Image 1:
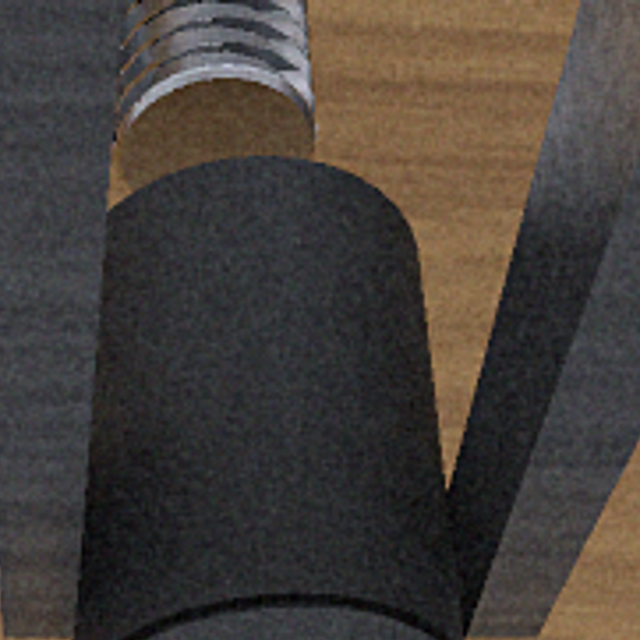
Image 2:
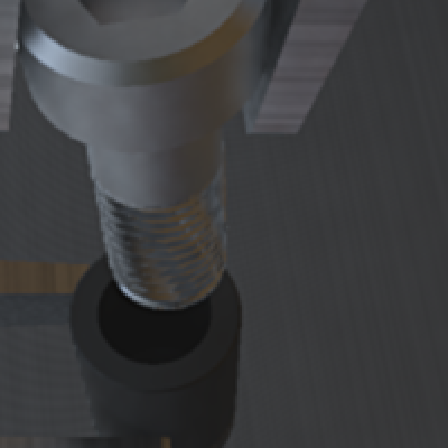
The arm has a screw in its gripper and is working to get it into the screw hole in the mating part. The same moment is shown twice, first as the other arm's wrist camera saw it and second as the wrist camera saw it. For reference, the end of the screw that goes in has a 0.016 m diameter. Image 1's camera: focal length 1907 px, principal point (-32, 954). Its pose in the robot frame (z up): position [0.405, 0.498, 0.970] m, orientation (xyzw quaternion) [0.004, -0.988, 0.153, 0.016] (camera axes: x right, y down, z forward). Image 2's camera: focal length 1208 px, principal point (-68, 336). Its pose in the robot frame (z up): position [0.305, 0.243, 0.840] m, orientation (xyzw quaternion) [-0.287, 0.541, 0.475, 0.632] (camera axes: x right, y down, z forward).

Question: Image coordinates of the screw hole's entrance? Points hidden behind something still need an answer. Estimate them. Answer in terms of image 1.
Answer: (239, 287)
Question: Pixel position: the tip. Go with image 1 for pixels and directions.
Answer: (215, 152)
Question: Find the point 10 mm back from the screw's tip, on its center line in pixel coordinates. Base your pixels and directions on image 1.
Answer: (209, 53)
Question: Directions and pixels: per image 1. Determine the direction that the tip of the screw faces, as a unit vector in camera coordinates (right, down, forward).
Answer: [0.00, 0.93, -0.37]
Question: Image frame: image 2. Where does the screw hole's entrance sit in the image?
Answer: (153, 312)
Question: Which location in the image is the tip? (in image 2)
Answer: (168, 259)
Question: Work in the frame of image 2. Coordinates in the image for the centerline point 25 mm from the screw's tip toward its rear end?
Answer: (157, 165)
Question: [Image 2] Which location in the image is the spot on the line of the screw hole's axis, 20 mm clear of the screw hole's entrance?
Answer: (148, 251)
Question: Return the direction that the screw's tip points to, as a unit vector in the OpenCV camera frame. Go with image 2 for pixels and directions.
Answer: [0.22, 0.39, 0.89]
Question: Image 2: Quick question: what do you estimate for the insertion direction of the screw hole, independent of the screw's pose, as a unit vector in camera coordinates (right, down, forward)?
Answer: [0.20, 0.40, 0.90]
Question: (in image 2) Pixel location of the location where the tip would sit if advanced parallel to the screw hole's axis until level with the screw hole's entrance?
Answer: (170, 306)
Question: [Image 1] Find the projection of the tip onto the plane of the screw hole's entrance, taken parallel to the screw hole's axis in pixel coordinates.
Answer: (225, 311)
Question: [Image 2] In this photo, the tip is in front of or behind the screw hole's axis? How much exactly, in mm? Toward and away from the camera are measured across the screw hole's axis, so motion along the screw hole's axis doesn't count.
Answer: 0.7 mm behind
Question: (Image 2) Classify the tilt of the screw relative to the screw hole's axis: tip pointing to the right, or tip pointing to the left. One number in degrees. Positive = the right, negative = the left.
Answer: 1
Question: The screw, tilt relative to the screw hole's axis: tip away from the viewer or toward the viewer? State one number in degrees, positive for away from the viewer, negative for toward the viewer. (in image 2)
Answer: 0
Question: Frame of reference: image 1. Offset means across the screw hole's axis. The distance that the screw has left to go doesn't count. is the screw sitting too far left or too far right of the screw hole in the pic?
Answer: too far left
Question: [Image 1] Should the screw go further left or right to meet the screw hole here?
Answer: right
